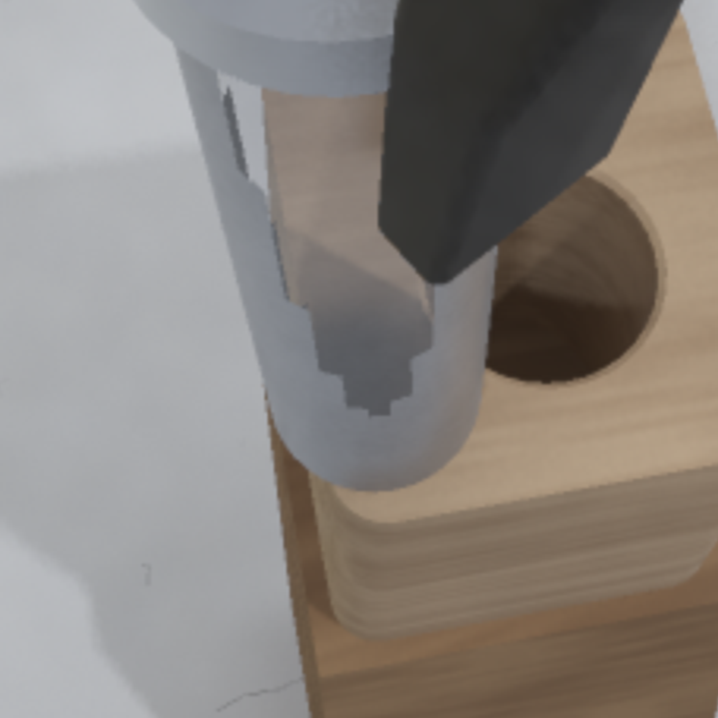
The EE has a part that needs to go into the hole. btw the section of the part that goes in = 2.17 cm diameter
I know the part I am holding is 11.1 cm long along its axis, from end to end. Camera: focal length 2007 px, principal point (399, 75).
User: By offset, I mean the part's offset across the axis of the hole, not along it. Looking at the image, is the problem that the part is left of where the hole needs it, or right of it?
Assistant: It's left of it.

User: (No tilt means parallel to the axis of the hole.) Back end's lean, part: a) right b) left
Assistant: b

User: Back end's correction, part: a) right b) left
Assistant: a

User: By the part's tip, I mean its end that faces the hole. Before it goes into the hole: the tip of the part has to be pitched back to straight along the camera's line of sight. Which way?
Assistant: Toward the lens

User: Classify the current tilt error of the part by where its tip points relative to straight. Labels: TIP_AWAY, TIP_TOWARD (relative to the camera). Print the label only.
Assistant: TIP_AWAY

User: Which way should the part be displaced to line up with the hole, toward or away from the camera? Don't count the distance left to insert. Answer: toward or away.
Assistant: away

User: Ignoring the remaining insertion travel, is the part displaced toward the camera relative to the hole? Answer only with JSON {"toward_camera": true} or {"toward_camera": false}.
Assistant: {"toward_camera": true}

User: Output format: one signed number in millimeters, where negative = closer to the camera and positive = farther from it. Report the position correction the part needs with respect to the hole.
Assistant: 16.3
